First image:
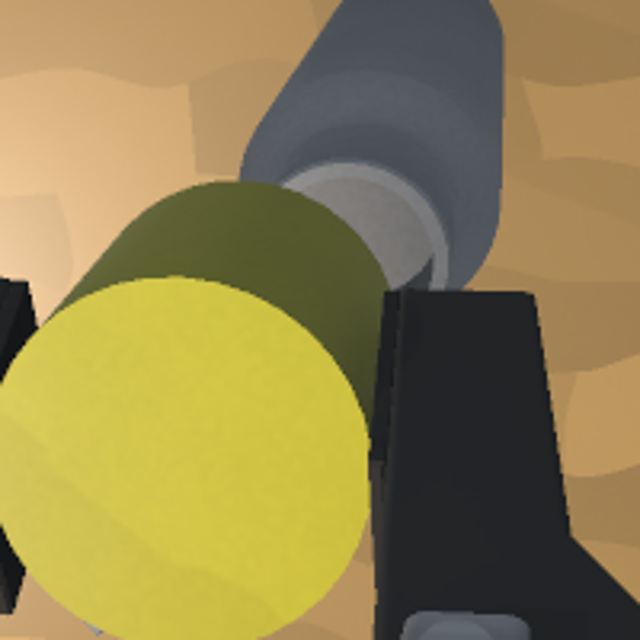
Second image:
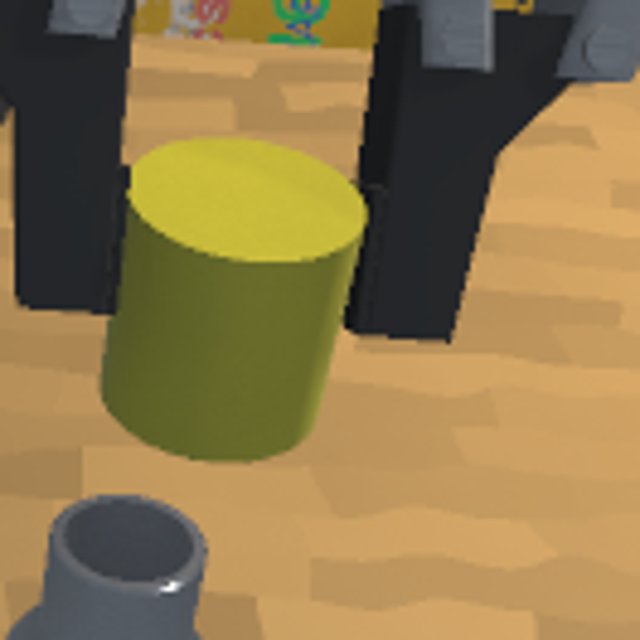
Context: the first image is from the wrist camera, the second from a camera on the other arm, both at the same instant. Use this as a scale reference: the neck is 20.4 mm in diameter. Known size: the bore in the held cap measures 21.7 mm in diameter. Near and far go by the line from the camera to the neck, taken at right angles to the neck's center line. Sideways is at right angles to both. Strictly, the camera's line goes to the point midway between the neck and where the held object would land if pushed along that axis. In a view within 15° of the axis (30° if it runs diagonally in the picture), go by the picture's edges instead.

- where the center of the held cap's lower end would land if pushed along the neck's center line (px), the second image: (179, 550)
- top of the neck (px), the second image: (128, 540)
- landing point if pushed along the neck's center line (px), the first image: (282, 246)
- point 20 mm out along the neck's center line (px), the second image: (150, 408)
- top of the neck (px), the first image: (348, 260)
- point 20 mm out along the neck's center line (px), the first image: (324, 335)
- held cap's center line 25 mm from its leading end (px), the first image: (181, 459)
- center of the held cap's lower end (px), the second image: (208, 397)
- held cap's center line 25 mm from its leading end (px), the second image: (244, 206)
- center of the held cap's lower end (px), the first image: (242, 332)
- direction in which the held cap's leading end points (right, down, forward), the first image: [0.09, -0.12, 0.99]
